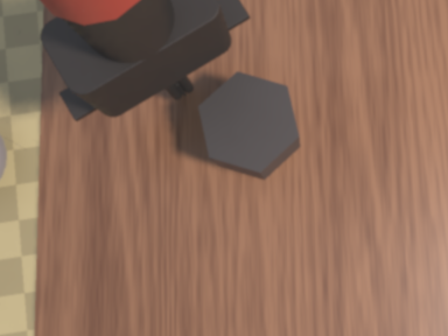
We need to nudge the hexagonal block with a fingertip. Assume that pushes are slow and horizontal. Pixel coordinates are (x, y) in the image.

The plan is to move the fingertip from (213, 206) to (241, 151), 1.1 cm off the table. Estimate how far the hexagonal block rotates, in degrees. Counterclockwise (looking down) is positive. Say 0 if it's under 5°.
0
